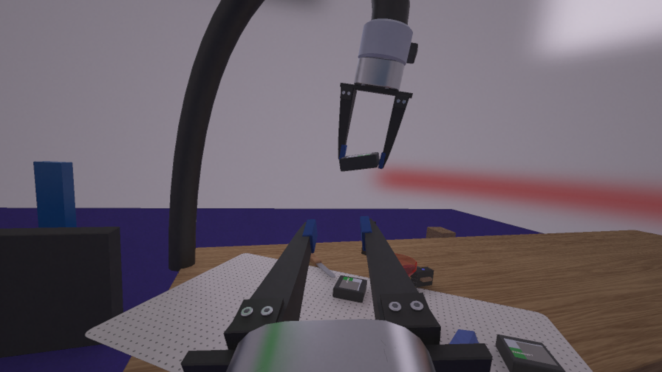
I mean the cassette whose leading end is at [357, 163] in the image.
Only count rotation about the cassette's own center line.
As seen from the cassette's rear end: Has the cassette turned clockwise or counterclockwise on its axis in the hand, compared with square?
Clockwise

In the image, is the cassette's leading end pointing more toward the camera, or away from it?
Toward

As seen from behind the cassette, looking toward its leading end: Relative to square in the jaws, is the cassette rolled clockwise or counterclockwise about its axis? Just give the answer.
Clockwise

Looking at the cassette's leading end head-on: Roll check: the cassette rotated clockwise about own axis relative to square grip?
No
